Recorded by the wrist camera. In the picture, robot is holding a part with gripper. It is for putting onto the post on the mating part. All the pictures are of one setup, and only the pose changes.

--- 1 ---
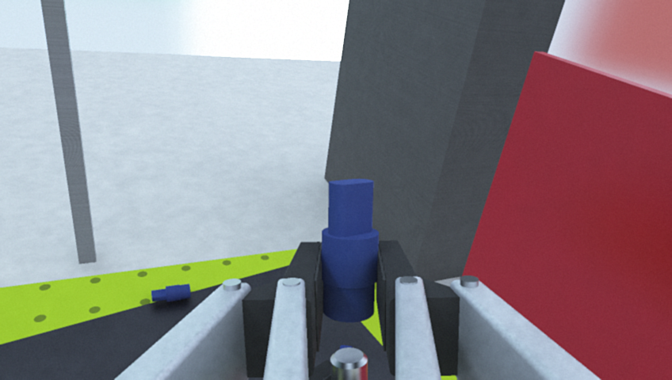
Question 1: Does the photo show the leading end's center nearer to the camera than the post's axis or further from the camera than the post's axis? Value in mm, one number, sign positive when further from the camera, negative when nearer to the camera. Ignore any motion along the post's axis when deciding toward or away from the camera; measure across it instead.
5.5

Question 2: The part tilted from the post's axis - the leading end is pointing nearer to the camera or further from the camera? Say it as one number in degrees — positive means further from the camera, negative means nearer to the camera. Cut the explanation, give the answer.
-1.7

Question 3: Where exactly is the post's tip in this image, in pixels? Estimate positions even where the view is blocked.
[348, 355]

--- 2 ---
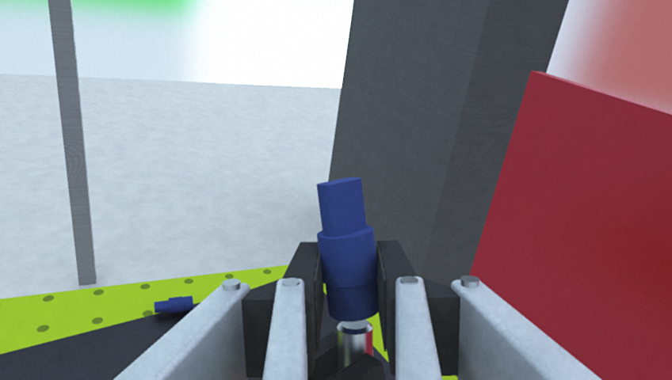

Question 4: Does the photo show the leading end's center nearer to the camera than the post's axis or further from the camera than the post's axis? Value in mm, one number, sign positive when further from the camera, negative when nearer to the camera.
-3.2

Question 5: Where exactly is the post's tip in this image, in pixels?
[354, 323]

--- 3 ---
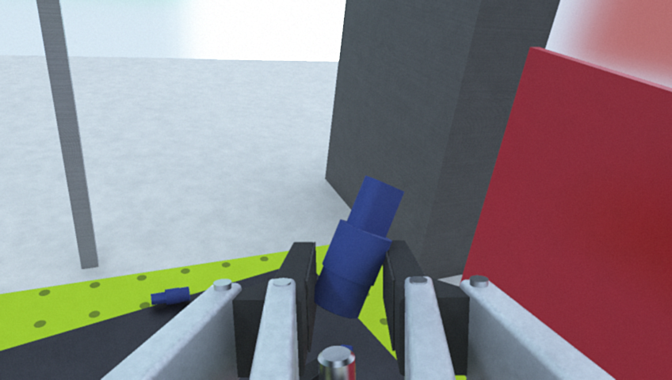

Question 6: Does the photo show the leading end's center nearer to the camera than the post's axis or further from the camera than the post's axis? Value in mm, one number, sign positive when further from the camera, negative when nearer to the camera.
4.5

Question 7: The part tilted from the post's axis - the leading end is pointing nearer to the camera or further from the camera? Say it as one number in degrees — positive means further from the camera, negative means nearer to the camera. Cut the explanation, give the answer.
-9.9

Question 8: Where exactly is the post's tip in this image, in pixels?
[336, 353]

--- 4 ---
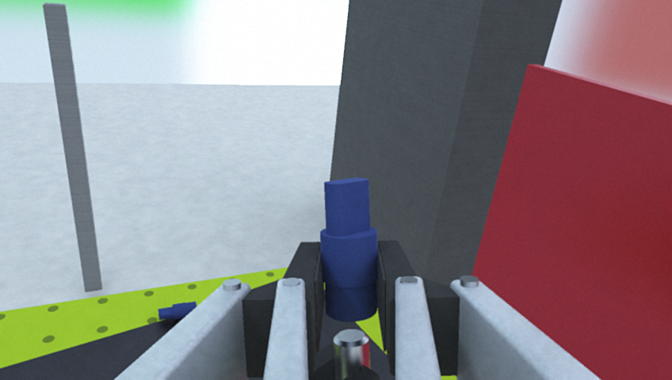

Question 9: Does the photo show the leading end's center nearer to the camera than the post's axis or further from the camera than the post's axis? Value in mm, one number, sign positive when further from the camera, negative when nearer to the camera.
-2.6

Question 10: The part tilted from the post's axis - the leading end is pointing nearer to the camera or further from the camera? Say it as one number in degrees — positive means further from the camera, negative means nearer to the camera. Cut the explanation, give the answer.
0.1

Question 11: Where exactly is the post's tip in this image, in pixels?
[350, 335]

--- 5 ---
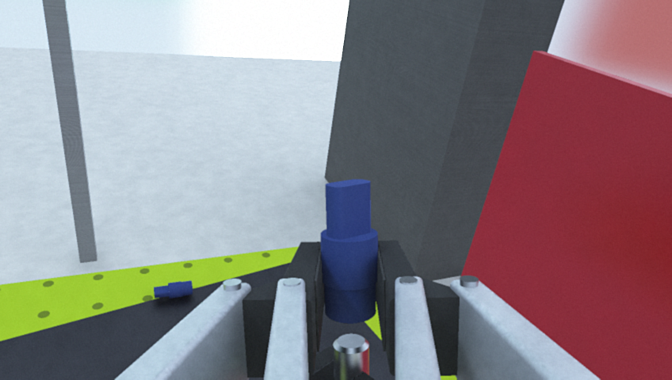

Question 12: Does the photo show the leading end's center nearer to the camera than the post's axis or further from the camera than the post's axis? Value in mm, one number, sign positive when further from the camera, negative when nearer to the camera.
0.0

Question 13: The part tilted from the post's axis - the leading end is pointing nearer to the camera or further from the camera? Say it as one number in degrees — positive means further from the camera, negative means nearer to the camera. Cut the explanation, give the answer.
0.0

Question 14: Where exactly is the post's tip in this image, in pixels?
[351, 340]

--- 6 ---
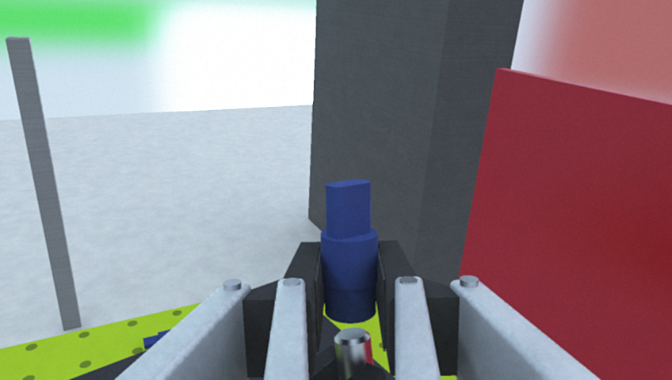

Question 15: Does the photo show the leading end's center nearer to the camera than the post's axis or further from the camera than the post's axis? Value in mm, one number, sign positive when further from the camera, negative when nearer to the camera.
1.8

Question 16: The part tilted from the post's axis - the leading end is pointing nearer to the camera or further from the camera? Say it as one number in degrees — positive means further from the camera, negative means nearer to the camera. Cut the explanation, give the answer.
4.9

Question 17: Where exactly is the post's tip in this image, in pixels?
[351, 333]

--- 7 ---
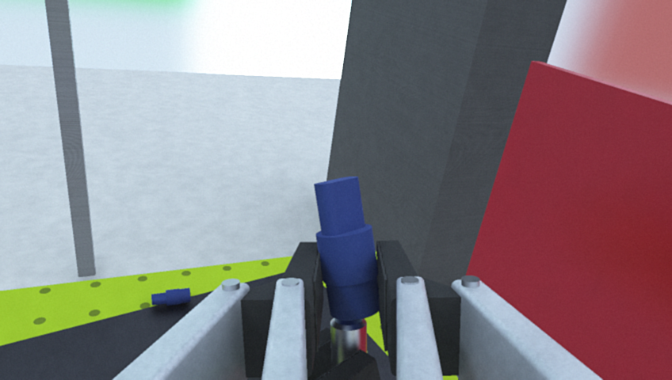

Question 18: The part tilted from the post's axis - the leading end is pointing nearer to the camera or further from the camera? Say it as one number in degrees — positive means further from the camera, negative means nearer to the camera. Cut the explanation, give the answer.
-2.7

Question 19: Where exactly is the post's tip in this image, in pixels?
[348, 318]

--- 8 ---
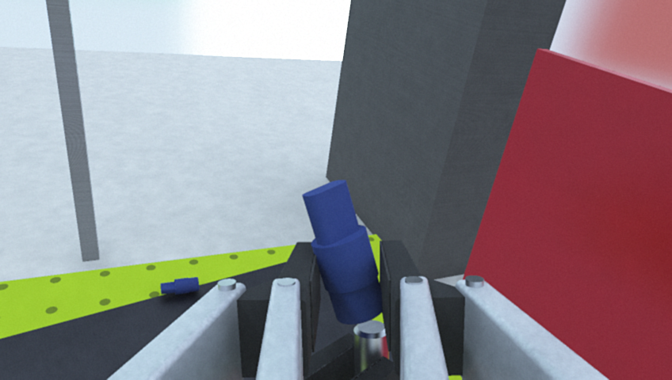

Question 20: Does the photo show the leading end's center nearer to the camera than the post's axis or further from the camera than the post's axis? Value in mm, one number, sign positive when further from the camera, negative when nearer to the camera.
-3.5

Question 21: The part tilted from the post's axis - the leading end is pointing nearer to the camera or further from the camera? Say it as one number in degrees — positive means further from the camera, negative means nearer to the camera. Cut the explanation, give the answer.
1.8

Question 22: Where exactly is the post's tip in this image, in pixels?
[371, 326]
